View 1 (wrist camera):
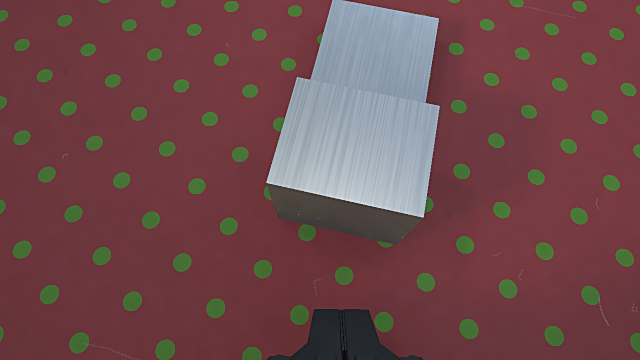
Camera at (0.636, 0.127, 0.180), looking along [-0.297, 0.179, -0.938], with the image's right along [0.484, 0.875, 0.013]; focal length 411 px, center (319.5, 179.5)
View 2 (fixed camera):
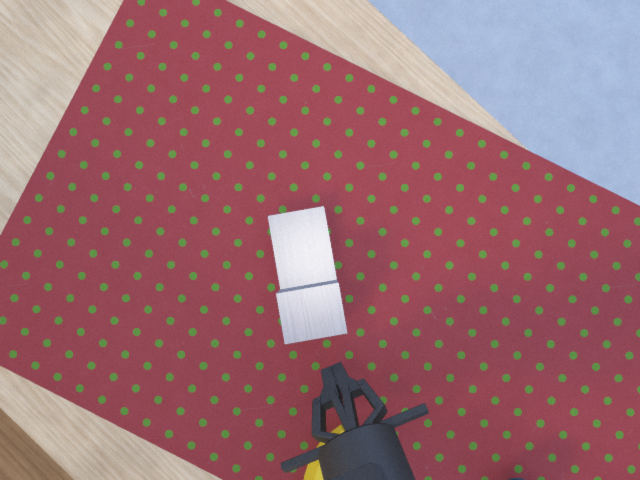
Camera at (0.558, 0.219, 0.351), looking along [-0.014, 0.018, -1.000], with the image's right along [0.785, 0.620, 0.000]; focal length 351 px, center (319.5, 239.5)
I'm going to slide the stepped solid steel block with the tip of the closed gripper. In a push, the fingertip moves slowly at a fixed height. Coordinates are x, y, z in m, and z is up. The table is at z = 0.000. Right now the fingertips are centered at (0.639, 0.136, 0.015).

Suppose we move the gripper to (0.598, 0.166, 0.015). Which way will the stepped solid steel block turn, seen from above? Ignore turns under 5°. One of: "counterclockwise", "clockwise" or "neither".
neither

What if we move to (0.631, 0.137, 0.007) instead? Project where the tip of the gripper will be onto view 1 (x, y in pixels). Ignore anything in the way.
(330, 306)

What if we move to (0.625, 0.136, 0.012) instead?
(321, 291)
